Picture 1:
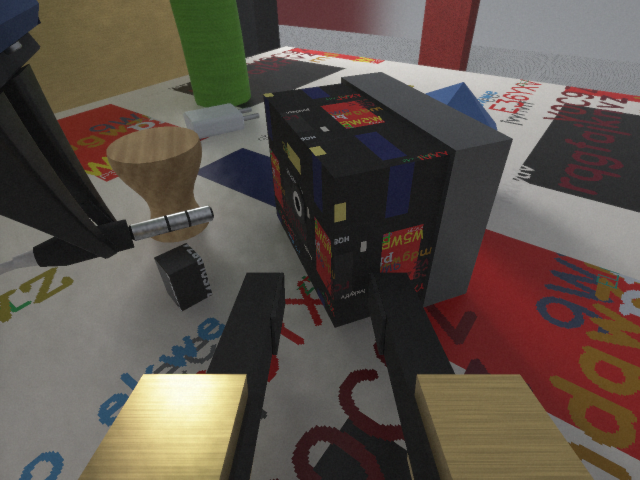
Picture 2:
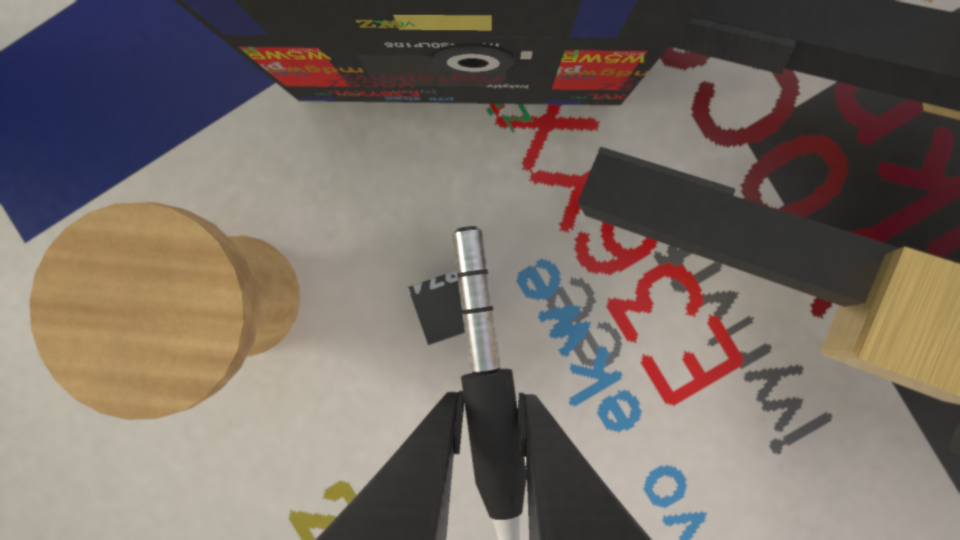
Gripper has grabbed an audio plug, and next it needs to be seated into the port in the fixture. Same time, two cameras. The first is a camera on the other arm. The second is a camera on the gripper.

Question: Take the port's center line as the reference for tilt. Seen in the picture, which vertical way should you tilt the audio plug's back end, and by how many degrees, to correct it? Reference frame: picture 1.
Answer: Up, 2°
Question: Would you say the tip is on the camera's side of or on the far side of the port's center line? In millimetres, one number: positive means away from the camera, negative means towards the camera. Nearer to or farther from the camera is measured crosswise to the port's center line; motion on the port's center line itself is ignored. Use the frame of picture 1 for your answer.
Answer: -2
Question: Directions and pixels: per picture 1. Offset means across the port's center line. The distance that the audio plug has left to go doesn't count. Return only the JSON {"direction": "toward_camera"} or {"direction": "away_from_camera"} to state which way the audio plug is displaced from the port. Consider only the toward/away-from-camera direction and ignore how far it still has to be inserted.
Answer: {"direction": "toward_camera"}
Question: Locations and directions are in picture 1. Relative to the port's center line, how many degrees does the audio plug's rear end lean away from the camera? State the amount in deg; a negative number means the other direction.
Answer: -10
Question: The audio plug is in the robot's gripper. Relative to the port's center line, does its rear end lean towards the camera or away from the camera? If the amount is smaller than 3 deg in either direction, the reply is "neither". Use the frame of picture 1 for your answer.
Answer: towards
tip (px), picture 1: (212, 212)
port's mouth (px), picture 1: (297, 203)
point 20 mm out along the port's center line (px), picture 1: (251, 214)
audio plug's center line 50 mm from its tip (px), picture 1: (66, 249)
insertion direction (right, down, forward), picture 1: [0.94, -0.24, 0.26]
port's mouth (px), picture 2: (473, 63)
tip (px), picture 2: (466, 227)
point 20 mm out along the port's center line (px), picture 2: (471, 158)
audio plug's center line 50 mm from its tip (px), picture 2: (500, 471)
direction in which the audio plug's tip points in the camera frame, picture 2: [-0.14, -0.99, 0.03]
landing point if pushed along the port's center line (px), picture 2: (470, 55)
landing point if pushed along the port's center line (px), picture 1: (296, 194)
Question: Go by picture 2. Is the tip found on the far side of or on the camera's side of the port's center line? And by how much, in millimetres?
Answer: camera's side, 4 mm
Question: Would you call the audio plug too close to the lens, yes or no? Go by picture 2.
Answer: Yes
